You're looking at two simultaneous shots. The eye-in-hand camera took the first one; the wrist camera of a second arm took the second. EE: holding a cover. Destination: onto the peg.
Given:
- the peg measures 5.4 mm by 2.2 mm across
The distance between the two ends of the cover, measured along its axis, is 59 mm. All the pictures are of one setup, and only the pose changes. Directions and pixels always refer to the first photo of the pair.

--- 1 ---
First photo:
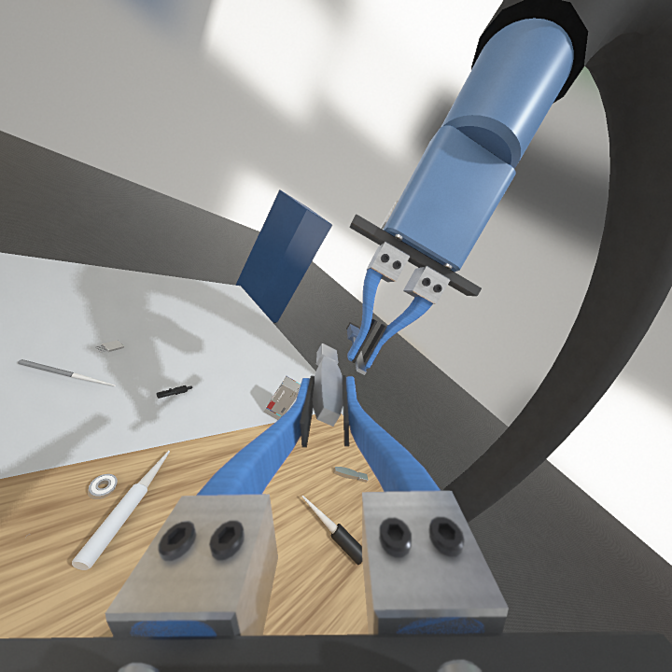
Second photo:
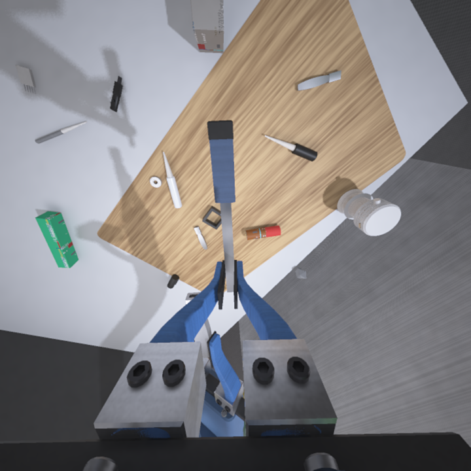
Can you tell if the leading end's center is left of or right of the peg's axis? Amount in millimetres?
left, 19.1 mm

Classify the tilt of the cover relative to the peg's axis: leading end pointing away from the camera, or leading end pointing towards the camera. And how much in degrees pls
0°

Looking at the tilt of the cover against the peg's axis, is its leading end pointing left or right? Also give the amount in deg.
left, 3°

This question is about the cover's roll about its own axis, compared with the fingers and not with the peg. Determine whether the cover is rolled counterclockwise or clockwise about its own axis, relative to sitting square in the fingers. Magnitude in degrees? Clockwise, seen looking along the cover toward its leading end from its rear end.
clockwise, 30°

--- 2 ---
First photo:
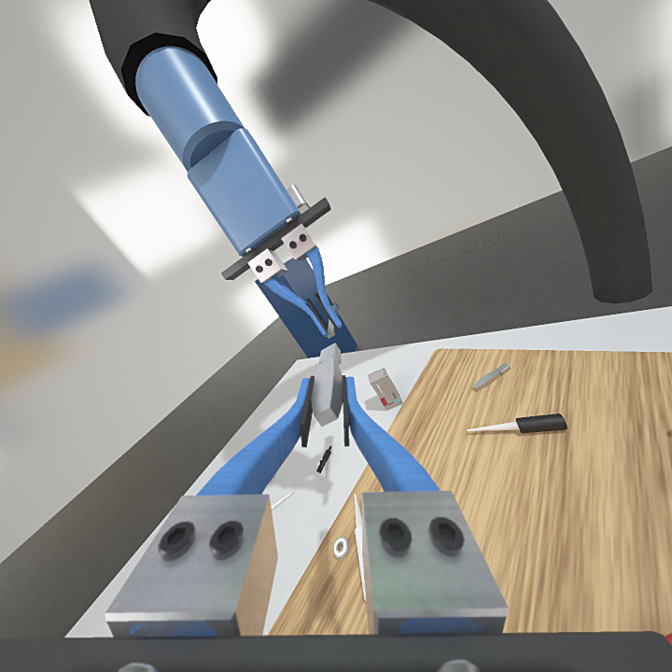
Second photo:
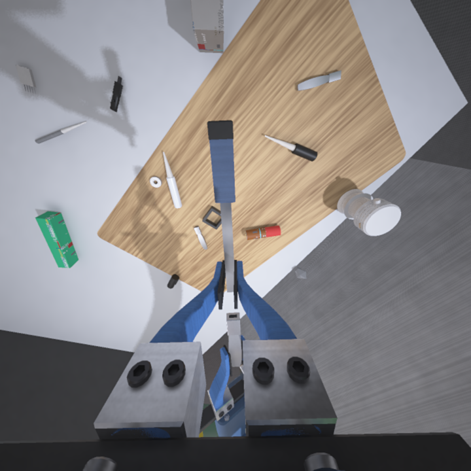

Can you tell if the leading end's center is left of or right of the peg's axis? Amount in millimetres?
right, 0.7 mm

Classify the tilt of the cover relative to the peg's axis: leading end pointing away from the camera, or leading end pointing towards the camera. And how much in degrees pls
0°

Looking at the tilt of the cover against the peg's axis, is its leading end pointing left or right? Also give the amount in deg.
0°

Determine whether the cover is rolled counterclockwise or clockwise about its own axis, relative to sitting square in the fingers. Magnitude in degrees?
counterclockwise, 29°

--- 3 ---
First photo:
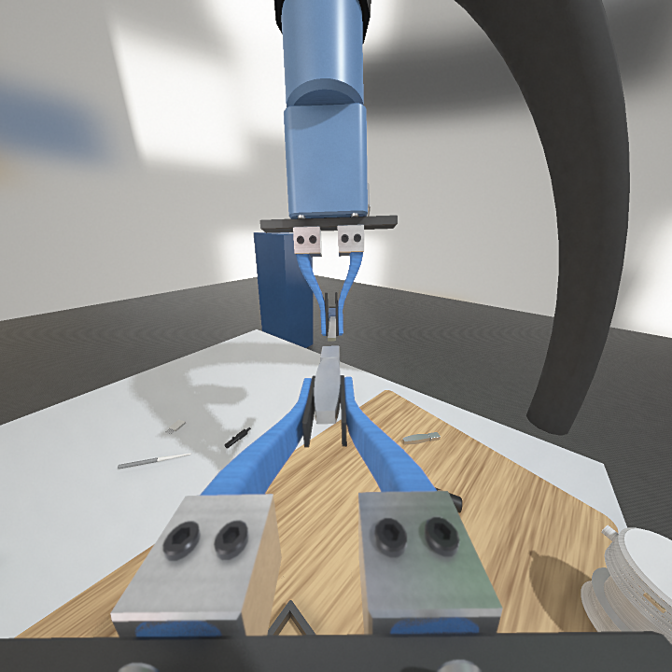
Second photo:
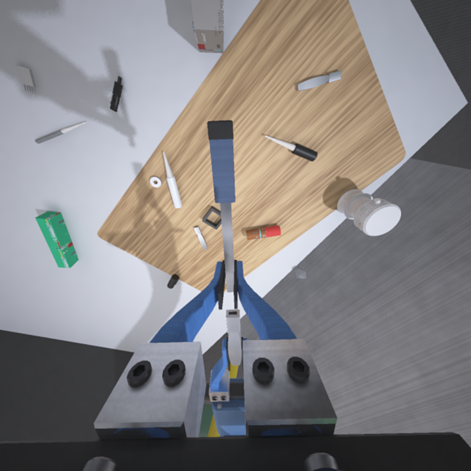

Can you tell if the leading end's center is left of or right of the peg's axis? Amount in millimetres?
0.0 mm

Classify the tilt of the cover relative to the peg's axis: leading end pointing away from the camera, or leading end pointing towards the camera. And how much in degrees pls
0°

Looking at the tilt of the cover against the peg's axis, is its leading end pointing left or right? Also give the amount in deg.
0°

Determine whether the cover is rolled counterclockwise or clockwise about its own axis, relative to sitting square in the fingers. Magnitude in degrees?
0°

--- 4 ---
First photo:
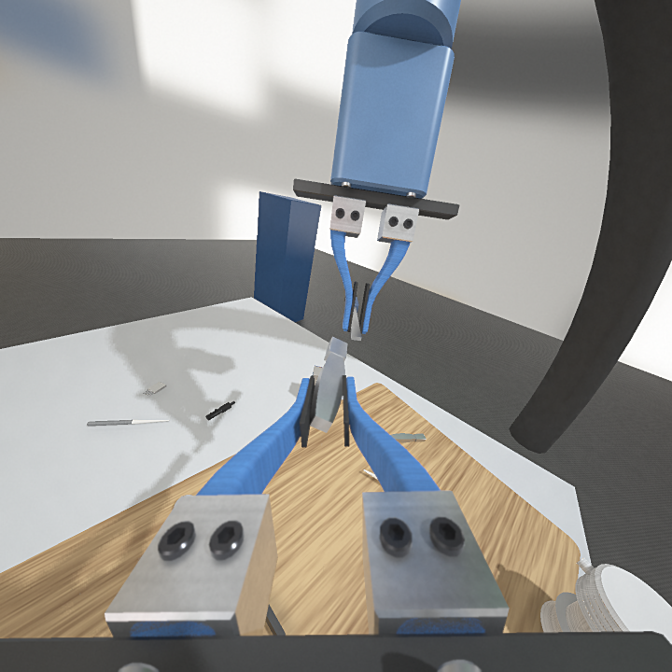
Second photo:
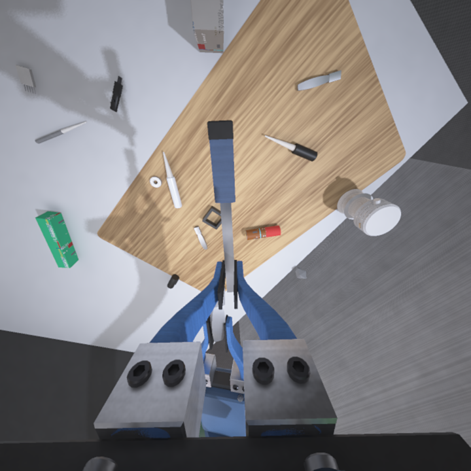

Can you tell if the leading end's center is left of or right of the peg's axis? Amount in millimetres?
left, 10.4 mm

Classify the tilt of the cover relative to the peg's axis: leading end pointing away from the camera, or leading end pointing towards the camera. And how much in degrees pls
towards, 2°

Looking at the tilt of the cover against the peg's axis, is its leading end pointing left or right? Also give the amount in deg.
right, 5°

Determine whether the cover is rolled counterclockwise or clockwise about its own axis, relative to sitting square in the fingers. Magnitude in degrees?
clockwise, 27°

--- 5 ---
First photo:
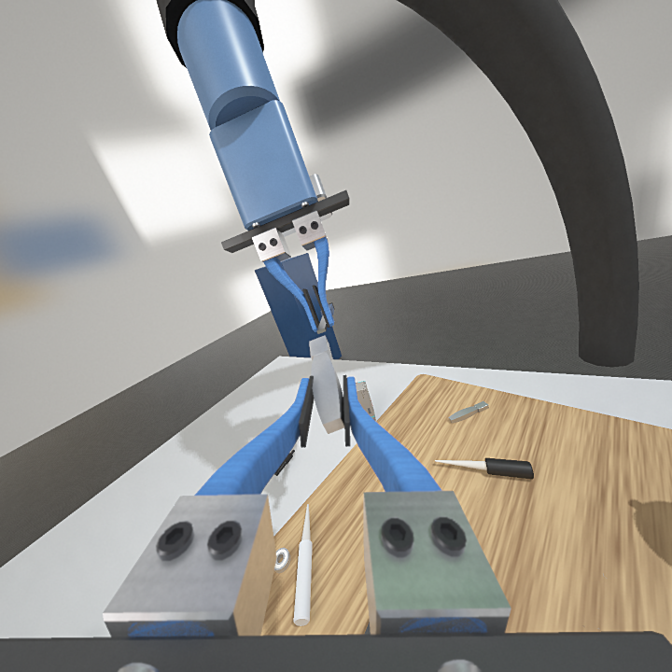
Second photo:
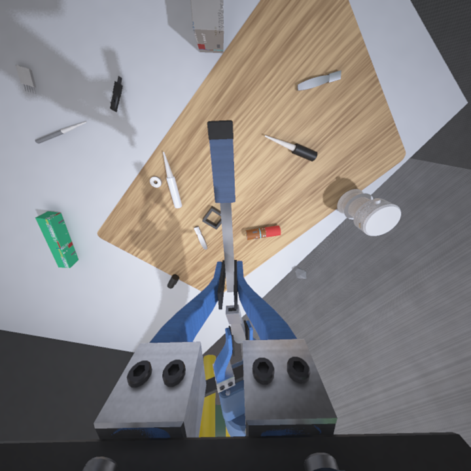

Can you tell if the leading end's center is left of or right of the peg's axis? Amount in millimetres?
right, 0.7 mm

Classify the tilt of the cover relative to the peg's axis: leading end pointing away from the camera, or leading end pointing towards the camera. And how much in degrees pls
towards, 8°

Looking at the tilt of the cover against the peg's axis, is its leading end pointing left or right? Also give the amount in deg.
left, 13°

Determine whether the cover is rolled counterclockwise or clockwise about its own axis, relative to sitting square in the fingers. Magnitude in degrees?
counterclockwise, 18°

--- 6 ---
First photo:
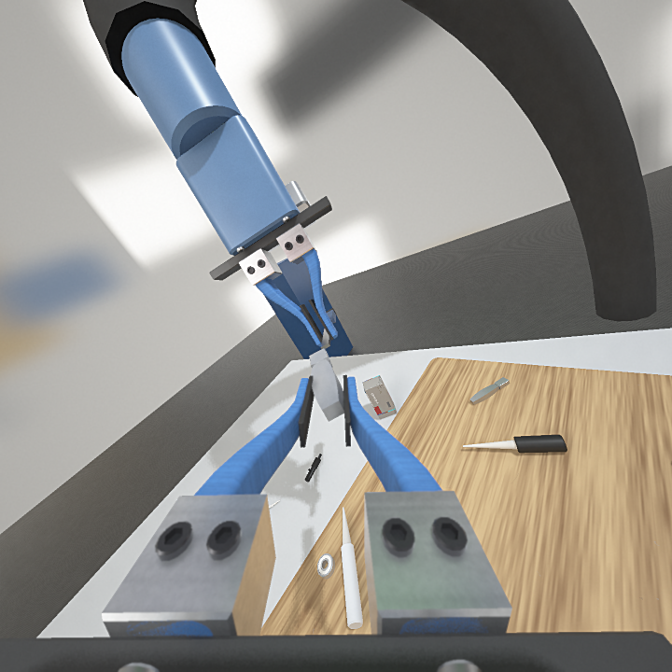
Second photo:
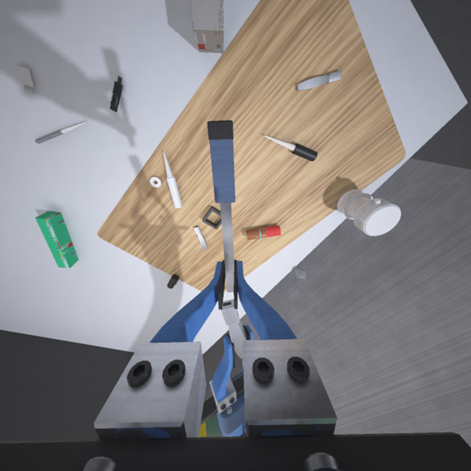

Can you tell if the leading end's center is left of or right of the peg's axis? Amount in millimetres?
left, 2.6 mm

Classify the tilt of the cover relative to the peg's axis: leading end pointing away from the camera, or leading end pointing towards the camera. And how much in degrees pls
away, 6°

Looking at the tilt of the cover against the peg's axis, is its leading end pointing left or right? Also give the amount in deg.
left, 8°

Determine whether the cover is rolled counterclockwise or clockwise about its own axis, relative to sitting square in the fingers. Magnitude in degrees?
counterclockwise, 24°
